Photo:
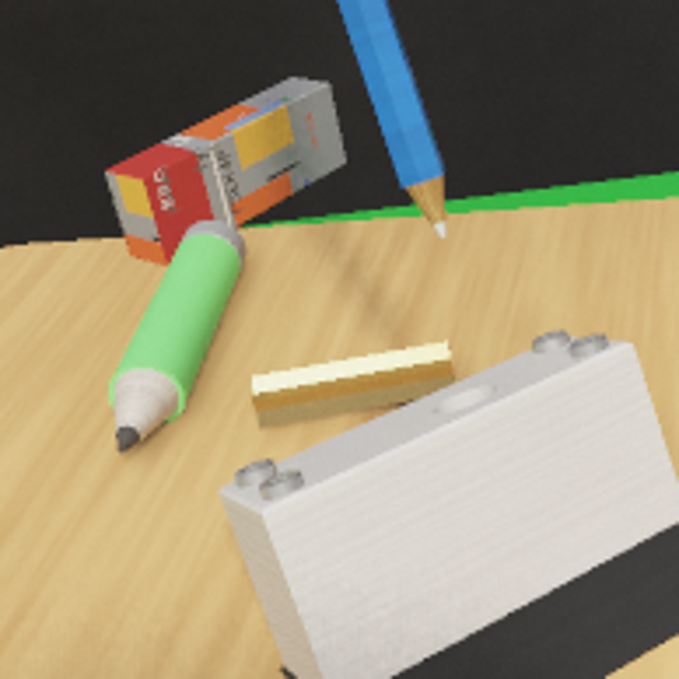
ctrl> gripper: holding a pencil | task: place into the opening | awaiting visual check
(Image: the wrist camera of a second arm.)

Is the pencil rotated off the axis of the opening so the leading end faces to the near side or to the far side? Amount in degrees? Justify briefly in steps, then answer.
If it were straight, the pencil would be seen about 83° from end-on
It's seen about 83° from end-on
Its back end leans 83 - 83 = 0°
=> 0°

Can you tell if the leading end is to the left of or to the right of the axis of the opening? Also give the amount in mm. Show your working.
Leading end at (443, 236), opening at (464, 399)
Gap along the axis ≈ 27.8 mm
Pushed straight in, it lands at (497, 394)
Its miss has a component of 32.3 px right
Scale that way ≈ 6.02 px/mm
Offset = 32.3 / 6.02 = 5.4 mm
=> right, 5.4 mm

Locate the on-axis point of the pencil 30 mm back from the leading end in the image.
(383, 59)

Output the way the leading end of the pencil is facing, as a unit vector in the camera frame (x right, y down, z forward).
[0.30, 0.94, 0.17]
